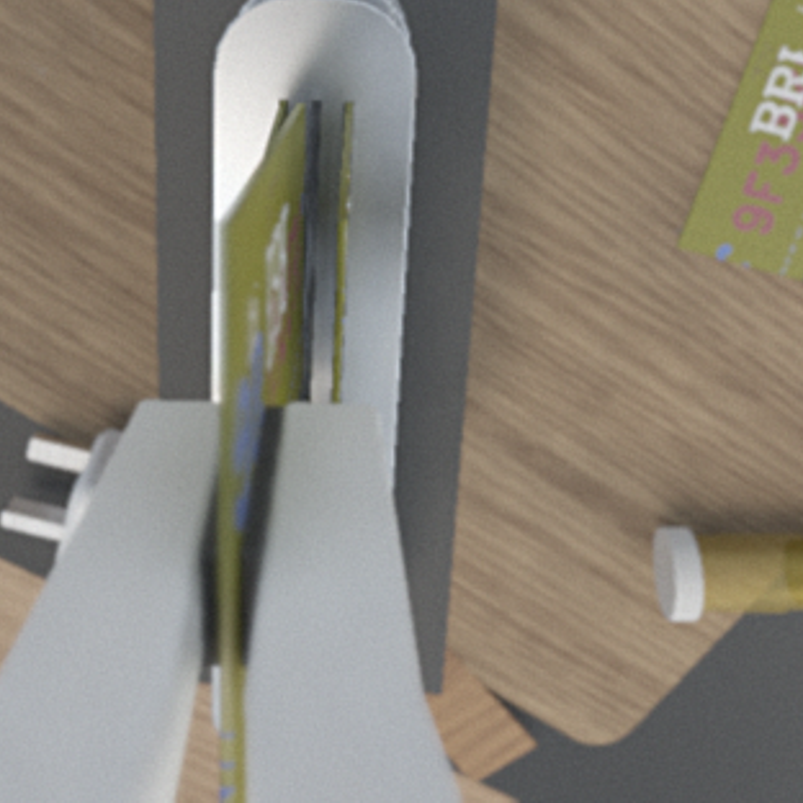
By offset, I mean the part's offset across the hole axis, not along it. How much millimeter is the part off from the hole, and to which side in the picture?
1.1 mm to the left

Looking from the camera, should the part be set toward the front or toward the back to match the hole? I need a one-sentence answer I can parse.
It should be set toward the back.

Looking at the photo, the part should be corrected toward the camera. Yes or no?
No

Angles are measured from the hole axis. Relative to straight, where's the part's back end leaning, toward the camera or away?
It's leaning toward the camera.

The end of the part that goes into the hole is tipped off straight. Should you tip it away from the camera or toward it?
toward

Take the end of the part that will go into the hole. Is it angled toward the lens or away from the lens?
Away from the lens

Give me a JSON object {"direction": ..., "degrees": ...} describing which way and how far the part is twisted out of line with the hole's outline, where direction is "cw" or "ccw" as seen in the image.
{"direction": "ccw", "degrees": 2}

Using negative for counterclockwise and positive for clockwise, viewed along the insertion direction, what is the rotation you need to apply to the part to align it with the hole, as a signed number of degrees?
+2°
